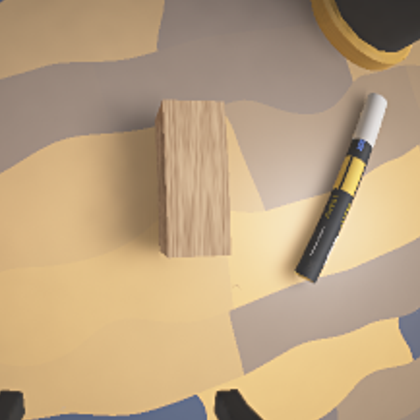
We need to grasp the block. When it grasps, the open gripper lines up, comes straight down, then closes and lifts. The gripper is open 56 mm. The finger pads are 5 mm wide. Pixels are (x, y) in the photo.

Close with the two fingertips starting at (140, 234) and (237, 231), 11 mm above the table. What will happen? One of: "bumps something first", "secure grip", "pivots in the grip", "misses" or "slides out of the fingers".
secure grip
